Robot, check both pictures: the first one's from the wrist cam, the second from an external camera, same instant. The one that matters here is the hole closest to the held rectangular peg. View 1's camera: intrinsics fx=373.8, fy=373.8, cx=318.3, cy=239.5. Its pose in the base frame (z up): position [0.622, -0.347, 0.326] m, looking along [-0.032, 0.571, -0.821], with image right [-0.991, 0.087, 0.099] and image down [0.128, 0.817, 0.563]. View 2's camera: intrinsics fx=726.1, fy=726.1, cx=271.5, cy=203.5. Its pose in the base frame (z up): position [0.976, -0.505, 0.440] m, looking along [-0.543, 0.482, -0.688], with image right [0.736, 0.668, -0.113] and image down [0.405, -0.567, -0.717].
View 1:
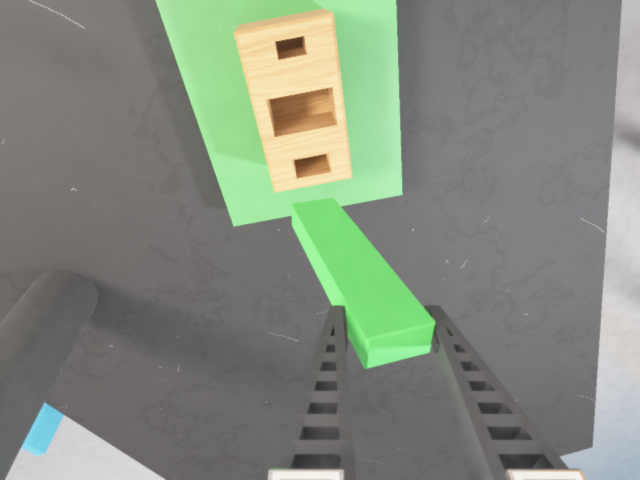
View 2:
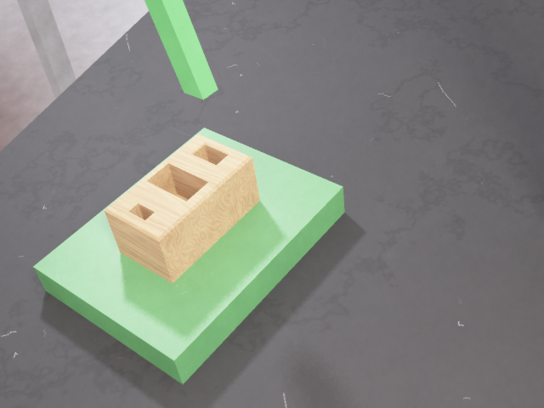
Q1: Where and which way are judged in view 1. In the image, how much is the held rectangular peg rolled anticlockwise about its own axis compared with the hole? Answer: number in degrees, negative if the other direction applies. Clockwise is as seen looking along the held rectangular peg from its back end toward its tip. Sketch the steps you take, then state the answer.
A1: Across its tip, its midline runs from (292,214) to (331,208)
Matched to the hole, that would run from (293,216) to (331,205)
So it's rolled about 9° clockwise
=> -9

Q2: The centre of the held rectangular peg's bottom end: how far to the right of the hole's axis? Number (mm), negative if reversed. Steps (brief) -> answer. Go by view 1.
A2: Tip at (312,211), hole at (312,166)
Gap along the axis ≈ 61.4 mm
Pushed straight in, it lands at (305,168)
Its miss has a component of 7.4 px to the left
Scale that way ≈ 1.41 px/mm
Offset = 7.4 / 1.41 = 5.2 mm
=> -5.2

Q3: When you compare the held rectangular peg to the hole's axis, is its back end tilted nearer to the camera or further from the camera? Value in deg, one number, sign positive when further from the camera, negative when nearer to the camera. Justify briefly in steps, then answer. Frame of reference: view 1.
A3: Tip at (312,211)
50 mm back along its center line: (341,256)
If it were straight, that would be at (321,264)
The difference has a component of 3.4 px nearer to the camera
At about 1.69 px/mm, that's 3.4 / 1.69 = 2.0 mm
Its back end leans asin(2.0 / 50) = 2° that way, so its tip points further from the camera
=> -2

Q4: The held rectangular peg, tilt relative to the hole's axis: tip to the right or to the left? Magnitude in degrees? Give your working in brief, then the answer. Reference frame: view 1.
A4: Tip at (312,211)
50 mm back along its center line: (341,256)
If it were straight, that would be at (321,264)
The difference has a component of 21.3 px to the right
At about 2.14 px/mm, that's 21.3 / 2.14 = 10.0 mm
Its back end leans asin(10.0 / 50) = 12° that way, so its tip points to the left
=> 12° left

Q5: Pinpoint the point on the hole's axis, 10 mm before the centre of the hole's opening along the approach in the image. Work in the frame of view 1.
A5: (313,172)

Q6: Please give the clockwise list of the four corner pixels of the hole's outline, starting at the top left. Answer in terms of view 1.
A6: (292,160), (328,153), (331,172), (296,179)

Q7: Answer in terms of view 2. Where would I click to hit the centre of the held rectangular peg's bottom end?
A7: (201,91)

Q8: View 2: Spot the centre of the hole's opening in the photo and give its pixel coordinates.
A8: (210,153)

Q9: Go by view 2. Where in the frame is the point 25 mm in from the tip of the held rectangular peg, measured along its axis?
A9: (188,62)

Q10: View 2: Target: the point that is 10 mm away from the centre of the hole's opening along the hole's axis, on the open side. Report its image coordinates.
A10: (208,143)

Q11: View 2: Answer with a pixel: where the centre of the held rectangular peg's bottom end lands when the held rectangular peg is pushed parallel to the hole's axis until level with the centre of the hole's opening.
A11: (215,155)
